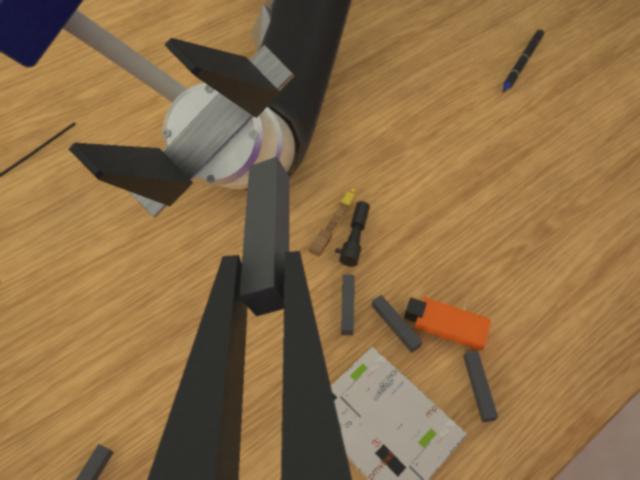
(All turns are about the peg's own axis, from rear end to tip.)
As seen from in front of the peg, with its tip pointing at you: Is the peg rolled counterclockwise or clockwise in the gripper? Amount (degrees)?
clockwise, 19°
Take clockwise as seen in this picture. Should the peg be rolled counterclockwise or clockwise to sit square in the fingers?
clockwise
